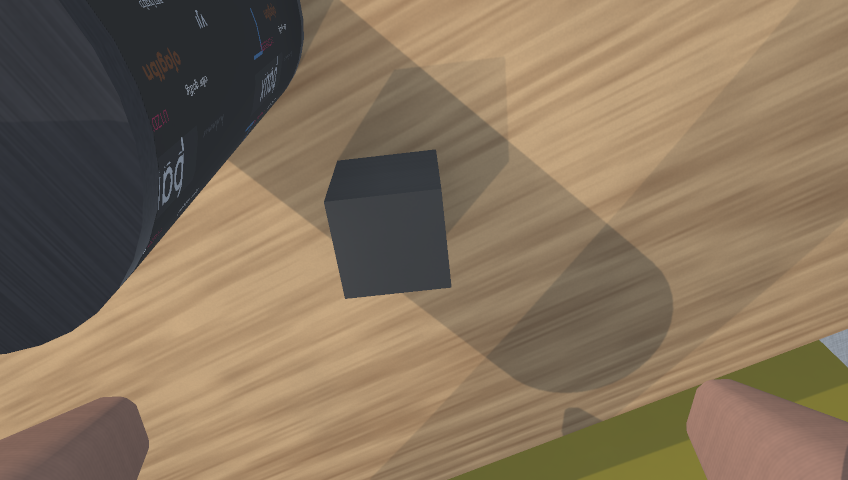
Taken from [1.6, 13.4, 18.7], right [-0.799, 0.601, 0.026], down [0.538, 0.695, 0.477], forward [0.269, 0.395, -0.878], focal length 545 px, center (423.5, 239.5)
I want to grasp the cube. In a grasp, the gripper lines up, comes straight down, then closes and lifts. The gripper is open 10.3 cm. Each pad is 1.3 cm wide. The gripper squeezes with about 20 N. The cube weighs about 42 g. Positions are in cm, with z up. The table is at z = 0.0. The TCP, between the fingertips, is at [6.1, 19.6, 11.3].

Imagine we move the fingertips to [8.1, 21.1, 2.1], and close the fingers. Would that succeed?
Yes

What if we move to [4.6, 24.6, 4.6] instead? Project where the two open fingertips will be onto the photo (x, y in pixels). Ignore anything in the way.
[386, 327] and [702, 319]

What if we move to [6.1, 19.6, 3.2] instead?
[251, 225] and [575, 217]
